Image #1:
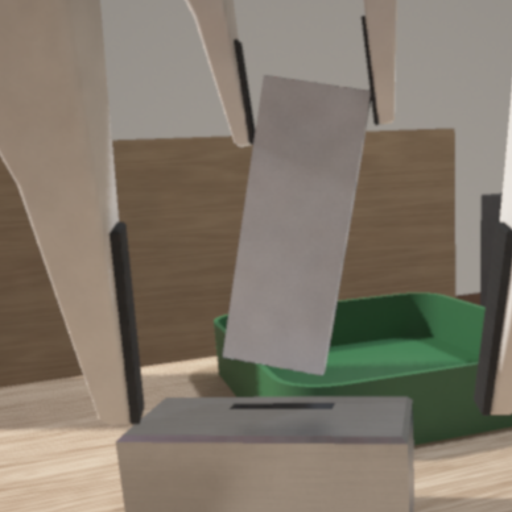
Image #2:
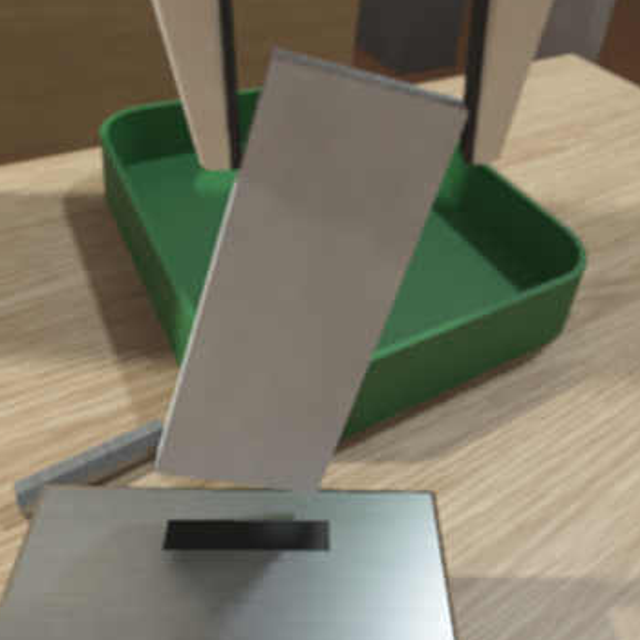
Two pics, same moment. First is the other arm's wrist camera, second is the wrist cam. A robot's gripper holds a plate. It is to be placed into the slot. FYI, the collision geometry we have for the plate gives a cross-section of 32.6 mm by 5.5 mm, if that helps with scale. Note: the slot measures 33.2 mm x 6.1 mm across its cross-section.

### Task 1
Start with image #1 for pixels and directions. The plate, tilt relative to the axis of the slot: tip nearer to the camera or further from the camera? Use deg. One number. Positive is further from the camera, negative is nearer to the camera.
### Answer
-4
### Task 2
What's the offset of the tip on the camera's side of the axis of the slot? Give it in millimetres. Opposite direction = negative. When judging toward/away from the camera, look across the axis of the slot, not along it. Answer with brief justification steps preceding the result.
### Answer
Image #1: tip at (273, 364), slot at (282, 406)
Image #2: tip at (238, 472), slot at (248, 535)
Let g be the gap along the axis, d the offset away from image #1's camera, and s the offset to the right in image #1
s ≈ -1.7 mm
In image #1 it looks 13.4 mm out along the axis: 0.95 g + 0.32 d = 13.4
In image #2 it looks 10.7 mm out along the axis: 0.5 g + 0.85 d + 0.18 s = 10.7
Solving: g = 12.2 mm, d = 5.8 mm
Answer: -5.8
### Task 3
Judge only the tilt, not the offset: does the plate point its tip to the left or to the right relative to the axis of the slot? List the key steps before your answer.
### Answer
Tip at (273, 364)
50 mm back along its center line: (298, 208)
If it were straight, that would be at (262, 206)
The difference has a component of 36.5 px to the right
At about 3.27 px/mm, that's 36.5 / 3.27 = 11.2 mm
Its top leans asin(11.2 / 50) = 13° that way, so its tip points to the left
Answer: Left
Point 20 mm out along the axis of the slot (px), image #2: (252, 472)
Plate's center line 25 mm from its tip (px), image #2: (270, 377)
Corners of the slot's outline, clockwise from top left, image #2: (167, 519), (329, 520), (330, 551), (161, 550)
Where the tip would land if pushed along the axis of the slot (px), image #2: (236, 509)
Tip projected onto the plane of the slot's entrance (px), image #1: (276, 400)
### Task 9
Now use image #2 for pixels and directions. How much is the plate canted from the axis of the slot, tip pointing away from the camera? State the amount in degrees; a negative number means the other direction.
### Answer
-7
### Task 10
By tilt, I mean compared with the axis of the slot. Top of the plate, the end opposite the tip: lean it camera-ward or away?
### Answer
Camera-ward
